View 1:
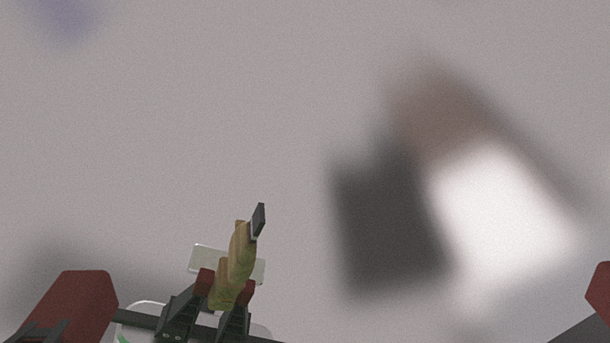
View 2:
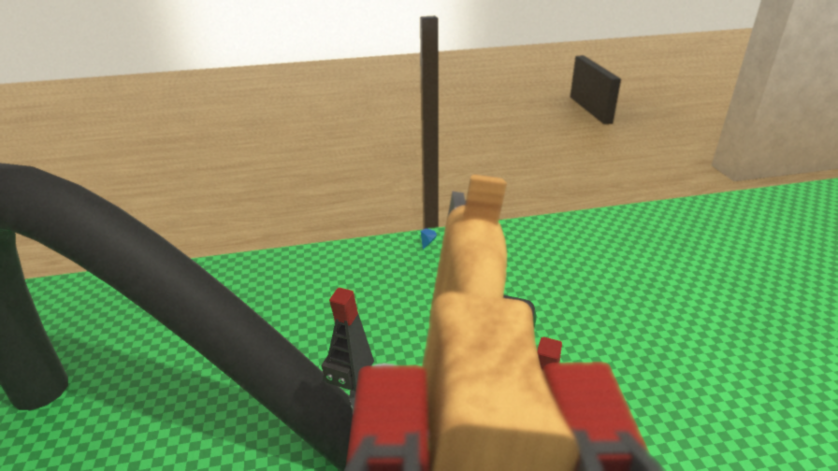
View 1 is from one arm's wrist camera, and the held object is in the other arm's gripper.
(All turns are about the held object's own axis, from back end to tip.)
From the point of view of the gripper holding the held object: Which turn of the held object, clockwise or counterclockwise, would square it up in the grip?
Counterclockwise
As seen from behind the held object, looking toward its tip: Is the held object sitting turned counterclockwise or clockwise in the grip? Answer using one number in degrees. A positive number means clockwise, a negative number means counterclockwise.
9
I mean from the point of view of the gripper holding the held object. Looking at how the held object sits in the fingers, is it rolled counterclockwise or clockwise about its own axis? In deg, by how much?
Clockwise, 9°
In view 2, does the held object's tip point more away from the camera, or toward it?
Away
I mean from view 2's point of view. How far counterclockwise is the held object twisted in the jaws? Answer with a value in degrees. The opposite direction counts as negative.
-9
